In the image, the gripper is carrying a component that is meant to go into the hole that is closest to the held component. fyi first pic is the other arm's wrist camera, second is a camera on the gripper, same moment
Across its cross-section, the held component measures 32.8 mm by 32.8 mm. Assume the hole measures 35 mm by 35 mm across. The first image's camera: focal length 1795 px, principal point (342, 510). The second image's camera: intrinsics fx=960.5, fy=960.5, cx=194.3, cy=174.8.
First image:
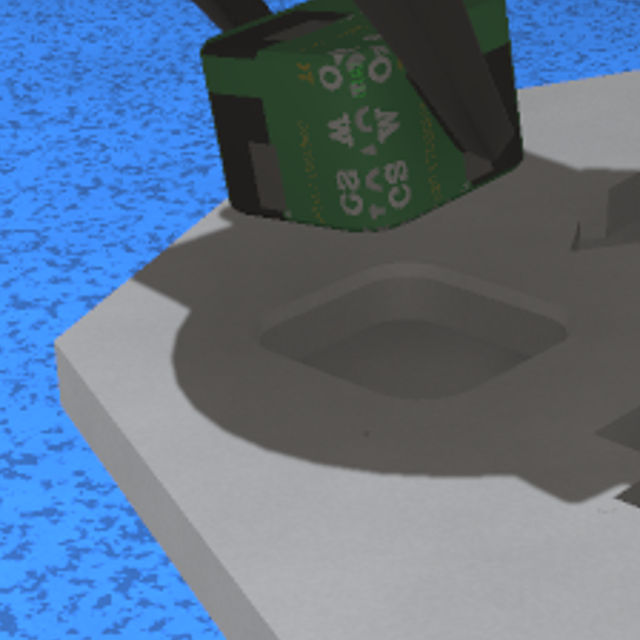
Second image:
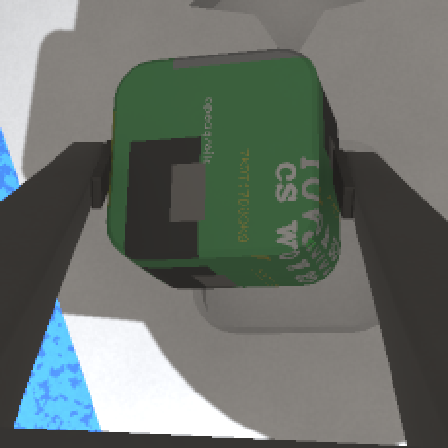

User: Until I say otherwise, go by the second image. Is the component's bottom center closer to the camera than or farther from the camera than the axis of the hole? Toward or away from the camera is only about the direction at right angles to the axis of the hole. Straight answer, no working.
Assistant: farther
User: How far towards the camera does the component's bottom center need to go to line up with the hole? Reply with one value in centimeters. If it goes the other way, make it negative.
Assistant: 0.21
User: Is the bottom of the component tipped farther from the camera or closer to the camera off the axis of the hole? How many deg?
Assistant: farther, 2°
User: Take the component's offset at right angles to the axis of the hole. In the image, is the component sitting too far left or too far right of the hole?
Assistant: Left
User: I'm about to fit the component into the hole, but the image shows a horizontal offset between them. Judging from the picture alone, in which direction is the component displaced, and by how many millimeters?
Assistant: Left, 7.0 mm.
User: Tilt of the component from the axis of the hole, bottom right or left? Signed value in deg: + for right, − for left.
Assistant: 8
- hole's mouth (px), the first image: (413, 325)
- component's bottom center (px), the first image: (377, 185)
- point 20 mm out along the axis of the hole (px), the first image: (413, 189)
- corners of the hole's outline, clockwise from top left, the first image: (237, 331), (402, 259), (589, 320), (425, 404)
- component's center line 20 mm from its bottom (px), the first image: (354, 40)
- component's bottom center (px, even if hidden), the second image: (245, 195)
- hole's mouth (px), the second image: (293, 233)
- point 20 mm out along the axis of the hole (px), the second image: (287, 195)
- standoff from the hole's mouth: 1.87 cm
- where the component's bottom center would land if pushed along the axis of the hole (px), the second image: (254, 231)
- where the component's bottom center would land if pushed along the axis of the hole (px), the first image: (378, 310)
